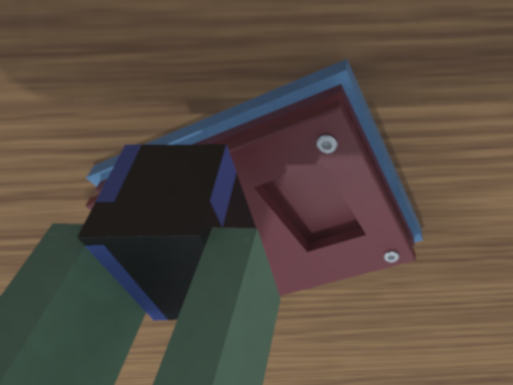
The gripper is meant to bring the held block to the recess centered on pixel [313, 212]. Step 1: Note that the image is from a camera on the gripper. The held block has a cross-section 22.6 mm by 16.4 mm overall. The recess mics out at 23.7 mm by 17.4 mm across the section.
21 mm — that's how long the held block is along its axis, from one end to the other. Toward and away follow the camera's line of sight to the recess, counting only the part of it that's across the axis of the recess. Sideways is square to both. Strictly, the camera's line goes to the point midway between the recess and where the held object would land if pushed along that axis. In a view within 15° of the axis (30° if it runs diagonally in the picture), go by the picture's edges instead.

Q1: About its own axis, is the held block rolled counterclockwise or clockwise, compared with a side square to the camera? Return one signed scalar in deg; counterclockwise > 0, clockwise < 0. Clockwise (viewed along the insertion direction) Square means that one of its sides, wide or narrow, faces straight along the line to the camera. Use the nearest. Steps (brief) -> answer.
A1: Across its leading end, its midline runs from [156, 196] to [244, 195]
Square to the camera, that would run from [152, 178] to [244, 211]
So it's rolled about 30° counterclockwise
=> 30
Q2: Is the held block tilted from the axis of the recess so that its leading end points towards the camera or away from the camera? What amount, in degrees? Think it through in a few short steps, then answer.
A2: Leading end at [200, 195]
20 mm back along its center line: [174, 281]
If it were straight, that would be at [170, 279]
The difference has a component of 1.3 px away from the camera
At about 3.53 px/mm, that's 1.3 / 3.53 = 0.4 mm
Its rear end leans asin(0.4 / 20) = 1° that way, so its leading end points towards the camera
=> 1 degree towards
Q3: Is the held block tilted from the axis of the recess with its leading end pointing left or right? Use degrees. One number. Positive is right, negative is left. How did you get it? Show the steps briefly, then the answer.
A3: Leading end at [200, 195]
20 mm back along its center line: [174, 281]
If it were straight, that would be at [170, 279]
The difference has a component of 3.8 px right
At about 6.97 px/mm, that's 3.8 / 6.97 = 0.5 mm
Its rear end leans asin(0.5 / 20) = 1° that way, so its leading end points left
=> -1
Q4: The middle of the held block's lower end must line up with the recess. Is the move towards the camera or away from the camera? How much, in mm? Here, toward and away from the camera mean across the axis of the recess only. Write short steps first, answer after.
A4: Leading end at [200, 195], recess at [313, 212]
Gap along the axis ≈ 12.1 mm
Pushed straight in, it lands at [215, 156]
Its miss has a component of 26.4 px towards the camera
Scale that way ≈ 3.38 px/mm
Offset = 26.4 / 3.38 = 7.8 mm
=> 7.8 mm away
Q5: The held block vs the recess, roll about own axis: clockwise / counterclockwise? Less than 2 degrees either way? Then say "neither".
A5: clockwise
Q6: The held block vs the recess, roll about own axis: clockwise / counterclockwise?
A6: clockwise
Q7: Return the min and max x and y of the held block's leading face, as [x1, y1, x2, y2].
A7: [125, 144, 259, 236]
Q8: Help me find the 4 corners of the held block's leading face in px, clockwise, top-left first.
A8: [125, 144], [226, 144], [259, 235], [180, 236]
